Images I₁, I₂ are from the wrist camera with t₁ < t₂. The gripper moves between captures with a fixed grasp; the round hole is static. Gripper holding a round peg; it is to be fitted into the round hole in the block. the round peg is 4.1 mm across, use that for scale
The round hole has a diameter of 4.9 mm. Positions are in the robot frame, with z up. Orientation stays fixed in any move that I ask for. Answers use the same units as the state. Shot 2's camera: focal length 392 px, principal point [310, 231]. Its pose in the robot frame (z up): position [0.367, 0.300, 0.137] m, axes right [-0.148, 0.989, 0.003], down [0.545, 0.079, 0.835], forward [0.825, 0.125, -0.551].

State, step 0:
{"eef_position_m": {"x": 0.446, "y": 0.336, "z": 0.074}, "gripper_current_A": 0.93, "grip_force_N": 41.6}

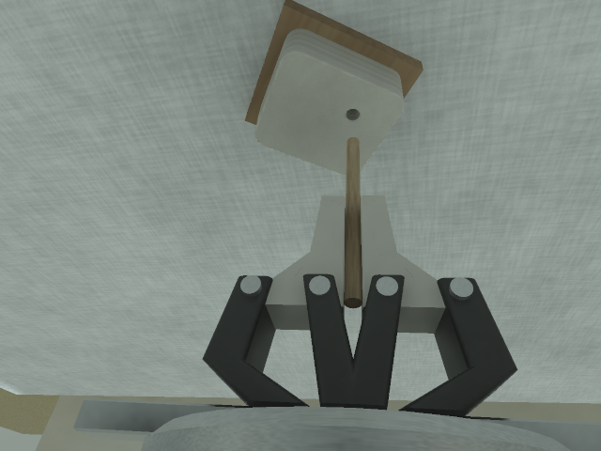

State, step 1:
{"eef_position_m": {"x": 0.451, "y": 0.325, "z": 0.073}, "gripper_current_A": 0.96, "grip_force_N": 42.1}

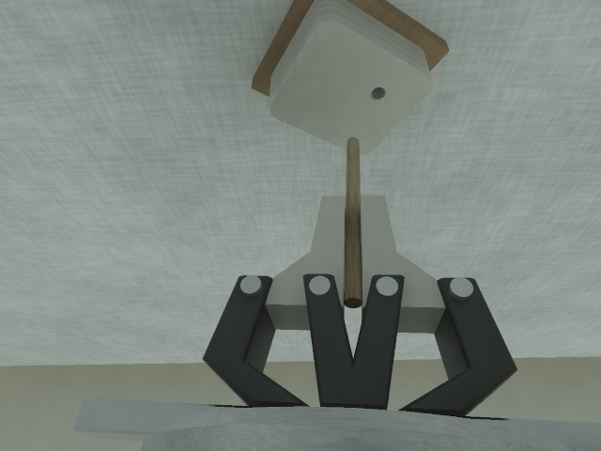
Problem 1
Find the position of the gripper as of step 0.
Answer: {"x": 0.446, "y": 0.336, "z": 0.074}
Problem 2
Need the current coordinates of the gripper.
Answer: {"x": 0.451, "y": 0.325, "z": 0.073}
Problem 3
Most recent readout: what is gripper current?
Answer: 0.96 A
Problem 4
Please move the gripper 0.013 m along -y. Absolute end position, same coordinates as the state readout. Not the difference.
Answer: {"x": 0.451, "y": 0.312, "z": 0.073}
